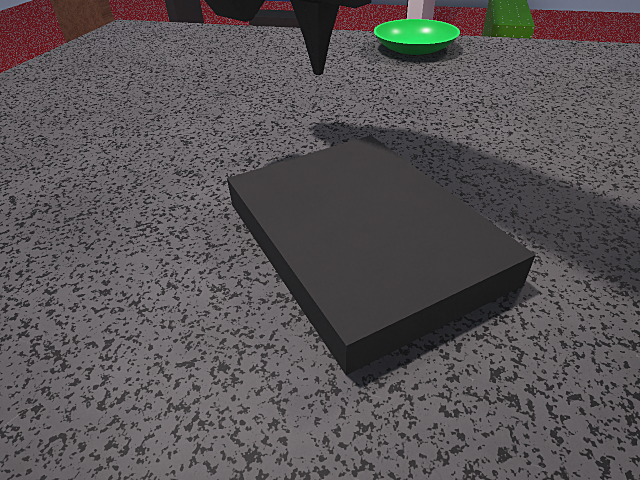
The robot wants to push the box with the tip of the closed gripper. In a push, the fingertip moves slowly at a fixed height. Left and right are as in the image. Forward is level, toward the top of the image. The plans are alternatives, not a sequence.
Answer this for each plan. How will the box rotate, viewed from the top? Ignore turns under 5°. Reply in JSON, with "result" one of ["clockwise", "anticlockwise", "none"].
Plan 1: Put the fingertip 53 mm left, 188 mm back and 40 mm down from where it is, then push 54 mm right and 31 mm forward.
{"result": "clockwise"}
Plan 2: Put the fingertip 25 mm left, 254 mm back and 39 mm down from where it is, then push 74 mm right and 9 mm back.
{"result": "anticlockwise"}
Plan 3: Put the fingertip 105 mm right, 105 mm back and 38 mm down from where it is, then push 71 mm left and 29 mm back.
{"result": "anticlockwise"}
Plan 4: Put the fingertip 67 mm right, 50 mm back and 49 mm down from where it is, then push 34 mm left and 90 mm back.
{"result": "anticlockwise"}
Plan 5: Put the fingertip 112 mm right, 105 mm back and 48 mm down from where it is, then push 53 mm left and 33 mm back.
{"result": "none"}
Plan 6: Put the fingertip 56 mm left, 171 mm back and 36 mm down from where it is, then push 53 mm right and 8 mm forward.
{"result": "none"}
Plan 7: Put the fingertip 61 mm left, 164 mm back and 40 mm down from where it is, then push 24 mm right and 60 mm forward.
{"result": "clockwise"}
